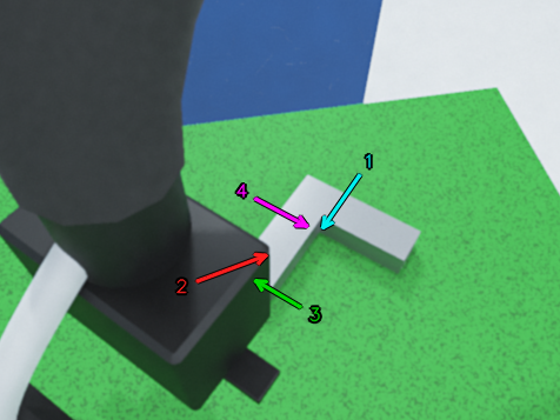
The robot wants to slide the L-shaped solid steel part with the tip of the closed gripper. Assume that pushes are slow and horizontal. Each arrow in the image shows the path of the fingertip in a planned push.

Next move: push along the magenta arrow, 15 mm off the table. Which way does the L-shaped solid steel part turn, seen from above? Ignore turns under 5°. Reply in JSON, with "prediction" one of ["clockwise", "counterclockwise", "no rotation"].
{"prediction": "no rotation"}
